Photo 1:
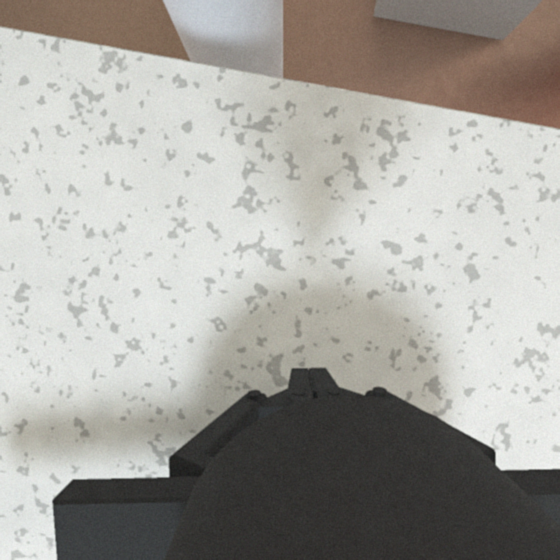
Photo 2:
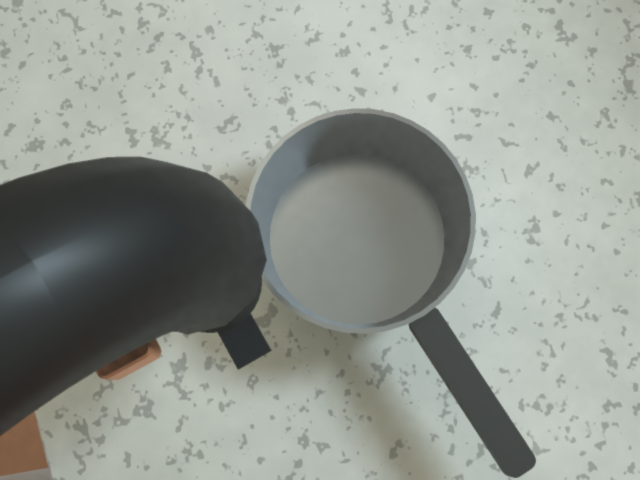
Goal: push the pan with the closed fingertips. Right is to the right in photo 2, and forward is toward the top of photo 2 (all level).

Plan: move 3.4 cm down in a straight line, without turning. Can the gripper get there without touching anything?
Yes
